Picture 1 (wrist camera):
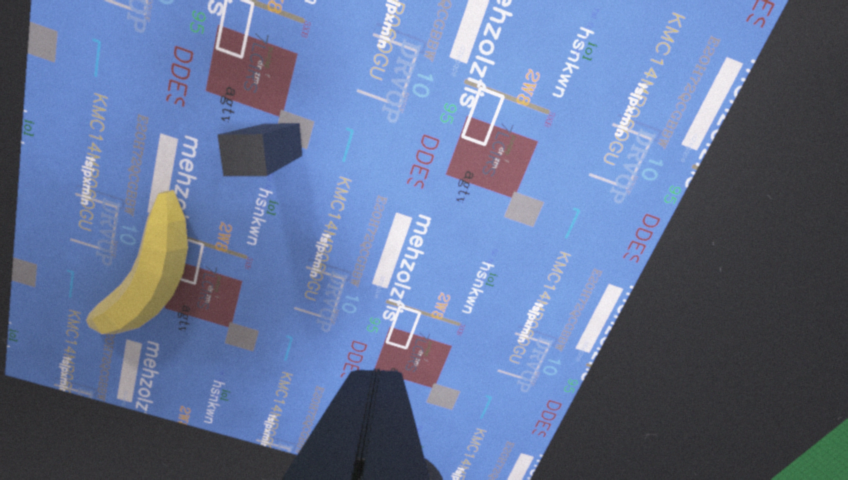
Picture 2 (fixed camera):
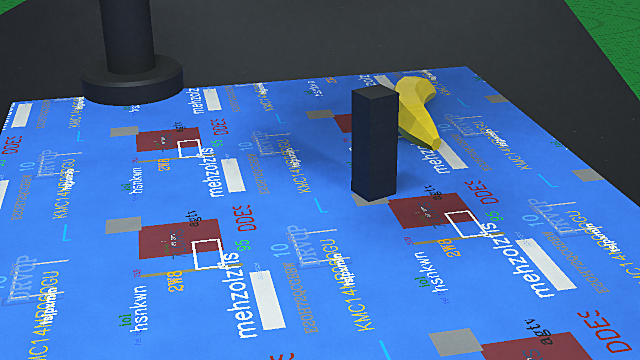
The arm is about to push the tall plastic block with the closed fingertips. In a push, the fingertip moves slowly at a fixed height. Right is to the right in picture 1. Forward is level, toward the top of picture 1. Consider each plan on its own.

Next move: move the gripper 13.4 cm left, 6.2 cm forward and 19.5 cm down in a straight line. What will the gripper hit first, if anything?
The tall plastic block

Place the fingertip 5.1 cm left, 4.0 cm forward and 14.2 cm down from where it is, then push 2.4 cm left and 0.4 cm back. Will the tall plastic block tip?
Yes
